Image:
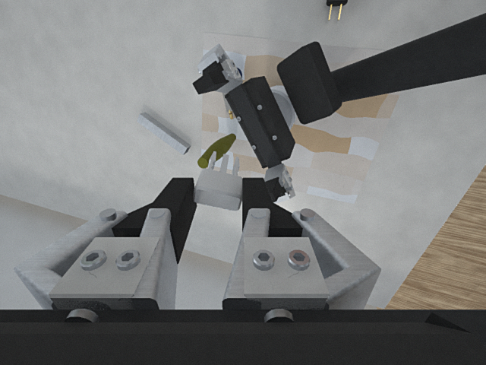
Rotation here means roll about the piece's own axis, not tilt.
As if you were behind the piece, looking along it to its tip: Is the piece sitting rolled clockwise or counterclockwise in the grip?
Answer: clockwise

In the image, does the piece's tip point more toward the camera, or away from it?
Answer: away
